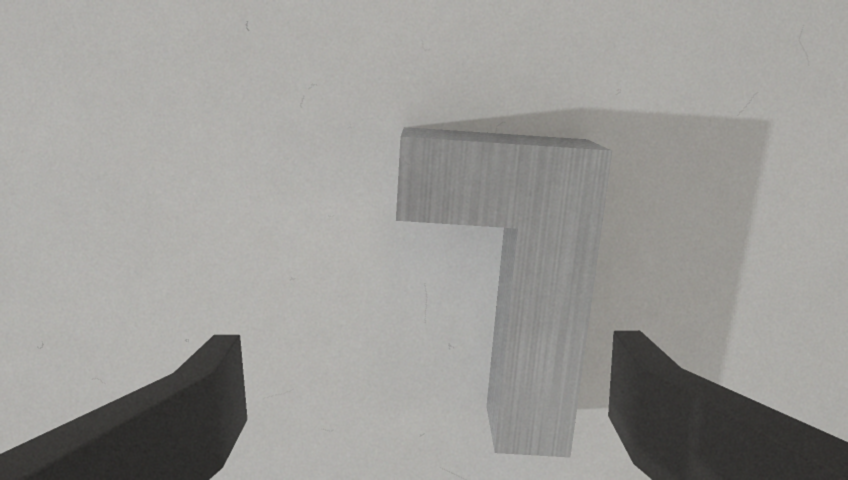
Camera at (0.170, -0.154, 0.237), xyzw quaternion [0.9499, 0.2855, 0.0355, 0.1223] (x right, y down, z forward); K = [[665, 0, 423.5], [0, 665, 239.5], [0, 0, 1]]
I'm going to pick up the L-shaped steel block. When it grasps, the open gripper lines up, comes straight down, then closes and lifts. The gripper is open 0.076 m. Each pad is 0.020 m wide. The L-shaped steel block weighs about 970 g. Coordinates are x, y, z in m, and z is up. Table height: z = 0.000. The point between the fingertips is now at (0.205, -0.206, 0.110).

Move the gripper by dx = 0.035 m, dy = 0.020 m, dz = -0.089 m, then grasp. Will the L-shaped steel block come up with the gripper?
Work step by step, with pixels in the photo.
Open fingertips: (433, 267) and (658, 264)
Their height above the table: 0.021 m
Way in: clear.
The fingers overlap it by 0.012 m from their tips.
Width at the pads: 0.027 m
Once gripped, the pads press on it head-on.
Weight: about 970 g
Center of mass: (519, 263), 0.009 m horizontally from the middle of where it's gripped
The pads can hold that.
Answer: Yes
